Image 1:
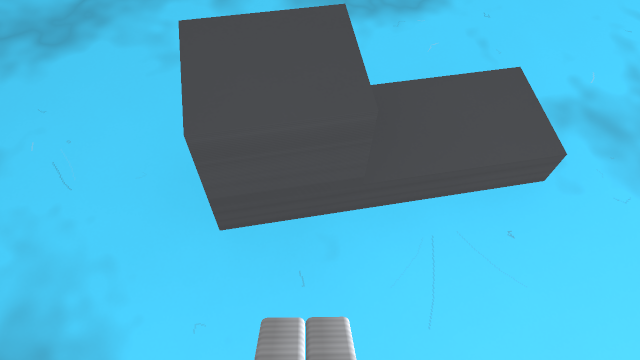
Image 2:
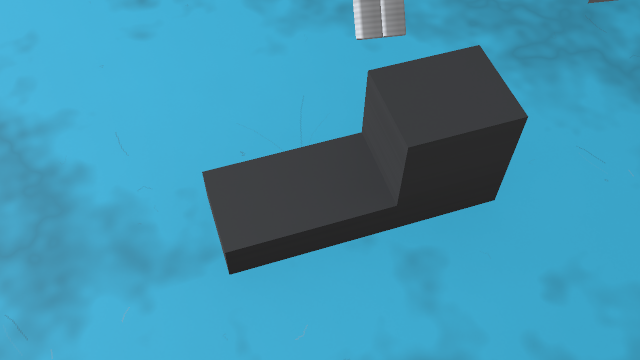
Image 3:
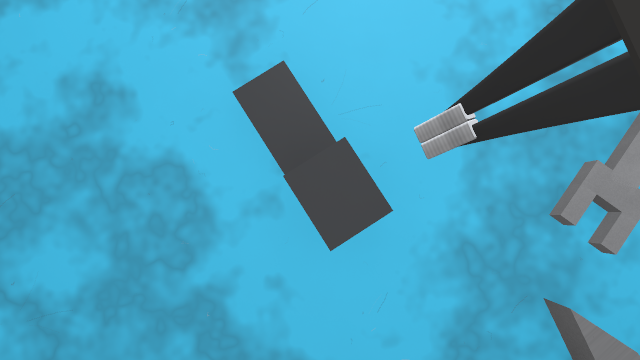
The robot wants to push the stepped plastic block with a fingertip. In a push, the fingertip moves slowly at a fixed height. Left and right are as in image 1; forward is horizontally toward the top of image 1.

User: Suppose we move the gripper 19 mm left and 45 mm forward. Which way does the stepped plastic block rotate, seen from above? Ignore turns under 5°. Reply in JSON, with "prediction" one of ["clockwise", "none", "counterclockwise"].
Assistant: {"prediction": "clockwise"}

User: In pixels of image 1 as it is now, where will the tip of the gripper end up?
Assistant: [233, 160]

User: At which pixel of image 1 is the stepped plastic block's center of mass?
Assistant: [335, 128]

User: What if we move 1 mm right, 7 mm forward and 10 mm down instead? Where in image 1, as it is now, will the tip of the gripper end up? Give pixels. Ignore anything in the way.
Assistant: [309, 321]
